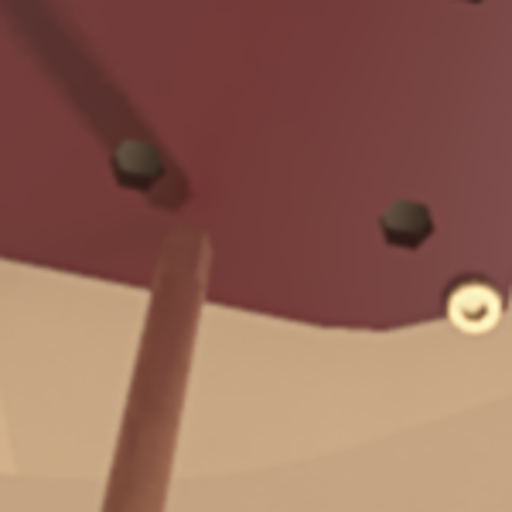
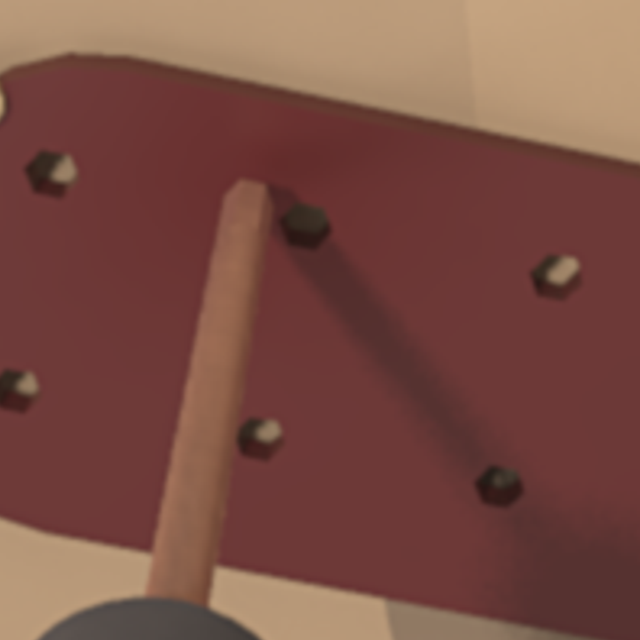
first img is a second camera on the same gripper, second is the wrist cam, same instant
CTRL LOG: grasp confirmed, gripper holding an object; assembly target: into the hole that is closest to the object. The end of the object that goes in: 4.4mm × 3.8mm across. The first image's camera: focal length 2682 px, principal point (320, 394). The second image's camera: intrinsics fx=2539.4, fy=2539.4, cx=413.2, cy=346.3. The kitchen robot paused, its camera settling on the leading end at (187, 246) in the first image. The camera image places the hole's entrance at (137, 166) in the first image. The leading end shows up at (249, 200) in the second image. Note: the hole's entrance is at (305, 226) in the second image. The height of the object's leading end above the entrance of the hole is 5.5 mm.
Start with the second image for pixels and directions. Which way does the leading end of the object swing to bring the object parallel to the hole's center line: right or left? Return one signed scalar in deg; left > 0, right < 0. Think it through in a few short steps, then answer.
Leading end at (249, 200)
50 mm back along its center line: (198, 479)
If it were straight, that would be at (198, 479)
The difference has a component of 0.0 px left
At about 13.88 px/mm, that's 0.0 / 13.88 = 0.0 mm
Its back end leans asin(0.0 / 50) = 0° that way
Final answer: 0

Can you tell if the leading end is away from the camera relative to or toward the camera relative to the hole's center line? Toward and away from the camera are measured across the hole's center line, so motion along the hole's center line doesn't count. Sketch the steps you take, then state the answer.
The second image: leading end at (249, 200), hole at (305, 226)
The first image: leading end at (187, 246), hole at (137, 166)
Let g be the gap along the axis, d the offset away from the second image's camera, and s the offset to the right in the second image
s ≈ -5.5 mm
In the second image it looks -1.7 mm out along the axis: 0.42 g + 0.91 d + 0.03 s = -1.7
In the first image it looks 5.4 mm out along the axis: 0.39 g - 0.92 d + 0.1 s = 5.4
Solving: g = 5.4 mm, d = -4.2 mm
Final answer: toward

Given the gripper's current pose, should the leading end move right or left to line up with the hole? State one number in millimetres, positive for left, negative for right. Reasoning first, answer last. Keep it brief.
Leading end at (249, 200), hole at (305, 226)
Gap along the axis ≈ 5.5 mm
Pushed straight in, it lands at (253, 176)
Its miss has a component of 59.3 px left
Scale that way ≈ 10.87 px/mm
Offset = 59.3 / 10.87 = 5.5 mm
Final answer: -5.5

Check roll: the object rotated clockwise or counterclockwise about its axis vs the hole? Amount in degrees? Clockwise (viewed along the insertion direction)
1° clockwise

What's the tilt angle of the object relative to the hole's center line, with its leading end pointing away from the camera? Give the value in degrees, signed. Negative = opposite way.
0

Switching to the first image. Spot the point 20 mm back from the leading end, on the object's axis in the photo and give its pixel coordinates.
(166, 347)

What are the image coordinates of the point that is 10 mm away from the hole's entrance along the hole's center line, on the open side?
(125, 211)

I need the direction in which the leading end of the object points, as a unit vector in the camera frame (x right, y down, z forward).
[0.04, -0.45, 0.89]

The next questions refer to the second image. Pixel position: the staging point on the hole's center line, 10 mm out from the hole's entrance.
(299, 273)

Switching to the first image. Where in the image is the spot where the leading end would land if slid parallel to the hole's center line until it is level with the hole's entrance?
(192, 221)

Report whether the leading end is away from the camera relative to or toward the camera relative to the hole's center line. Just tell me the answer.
away

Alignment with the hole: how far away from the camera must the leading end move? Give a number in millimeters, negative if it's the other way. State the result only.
-3.8
